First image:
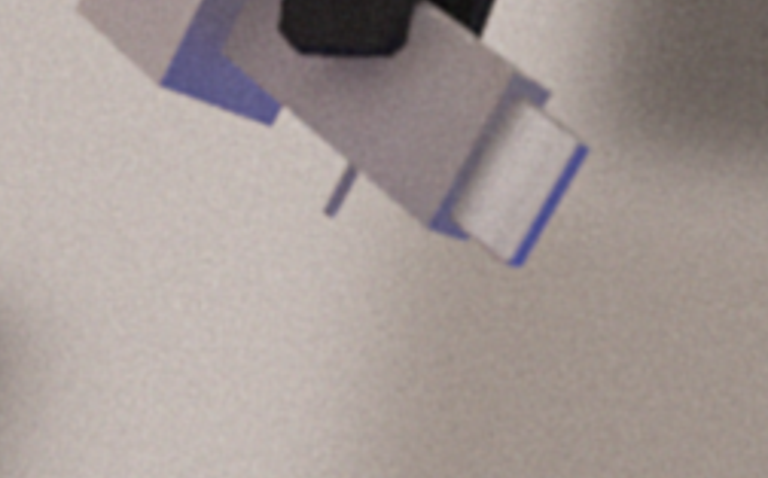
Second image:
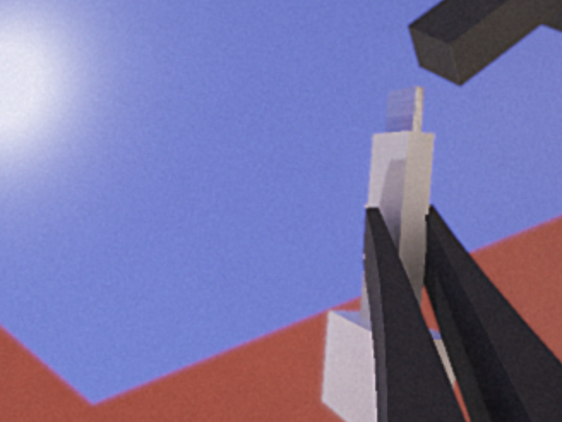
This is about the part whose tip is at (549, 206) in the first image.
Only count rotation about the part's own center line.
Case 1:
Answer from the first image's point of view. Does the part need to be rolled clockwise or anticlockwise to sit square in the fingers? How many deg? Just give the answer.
13.3 degrees clockwise
